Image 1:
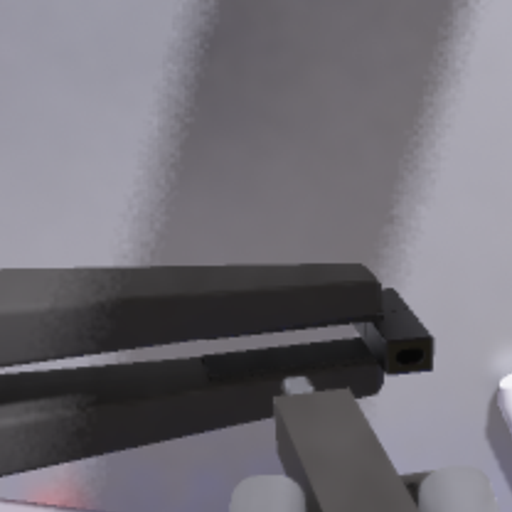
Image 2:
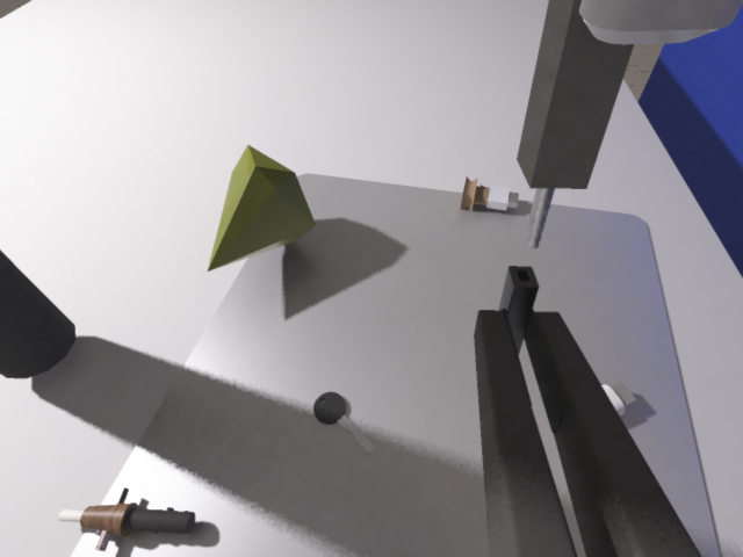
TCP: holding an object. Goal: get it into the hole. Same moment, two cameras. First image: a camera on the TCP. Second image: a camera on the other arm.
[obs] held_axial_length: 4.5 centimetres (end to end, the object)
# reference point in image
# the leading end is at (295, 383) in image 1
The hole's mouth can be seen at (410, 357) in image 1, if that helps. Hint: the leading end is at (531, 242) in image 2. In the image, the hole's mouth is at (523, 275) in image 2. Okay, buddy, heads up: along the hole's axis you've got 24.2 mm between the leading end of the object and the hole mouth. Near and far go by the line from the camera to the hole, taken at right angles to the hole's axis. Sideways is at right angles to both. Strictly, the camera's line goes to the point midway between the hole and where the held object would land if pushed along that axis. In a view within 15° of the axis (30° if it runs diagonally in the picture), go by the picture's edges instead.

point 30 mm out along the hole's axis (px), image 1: (469, 439)
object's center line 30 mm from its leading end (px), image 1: (345, 489)
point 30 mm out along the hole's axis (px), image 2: (556, 151)
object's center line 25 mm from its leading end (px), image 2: (576, 71)
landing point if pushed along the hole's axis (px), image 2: (504, 344)
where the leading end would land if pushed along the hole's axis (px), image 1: (264, 320)

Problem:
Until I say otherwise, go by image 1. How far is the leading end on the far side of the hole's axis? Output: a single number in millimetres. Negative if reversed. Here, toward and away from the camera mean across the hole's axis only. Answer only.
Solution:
-17.2

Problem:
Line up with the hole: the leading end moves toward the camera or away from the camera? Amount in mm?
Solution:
away, 17.2 mm
